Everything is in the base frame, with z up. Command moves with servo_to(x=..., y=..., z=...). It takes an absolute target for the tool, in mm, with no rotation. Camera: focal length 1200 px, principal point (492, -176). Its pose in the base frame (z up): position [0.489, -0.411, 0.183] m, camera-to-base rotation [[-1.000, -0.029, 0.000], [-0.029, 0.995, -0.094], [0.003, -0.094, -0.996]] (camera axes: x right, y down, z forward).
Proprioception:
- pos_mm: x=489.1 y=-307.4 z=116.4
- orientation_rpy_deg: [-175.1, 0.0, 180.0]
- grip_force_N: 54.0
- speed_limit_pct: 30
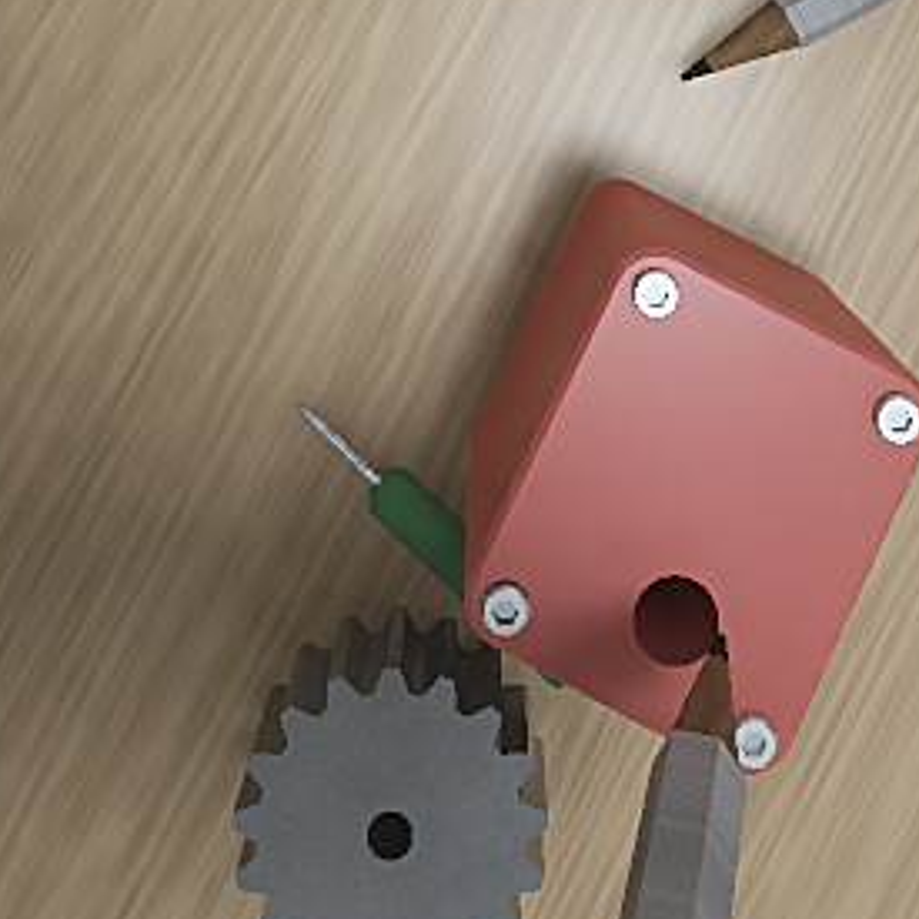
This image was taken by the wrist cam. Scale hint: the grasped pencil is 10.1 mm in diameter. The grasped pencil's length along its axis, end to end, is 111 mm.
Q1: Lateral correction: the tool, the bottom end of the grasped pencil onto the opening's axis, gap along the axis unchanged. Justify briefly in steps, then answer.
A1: Now at x=489.1 y=-307.4 z=116.4
Move by x=4.9 y=0.5 z=0.0
x: 489.1 + 4.9 = 494.0
y: -307.4 + 0.5 = -306.9
z: 116.4 + 0.0 = 116.4
Answer: servo_to(x=494.0, y=-306.9, z=116.4)
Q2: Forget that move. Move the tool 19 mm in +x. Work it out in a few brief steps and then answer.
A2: Now at x=489.1 y=-307.4 z=116.4
Move by x=19.0 y=0.0 z=0.0
x: 489.1 + 19.0 = 508.1
y: -307.4 + 0.0 = -307.4
z: 116.4 + 0.0 = 116.4
Answer: servo_to(x=508.1, y=-307.4, z=116.4)
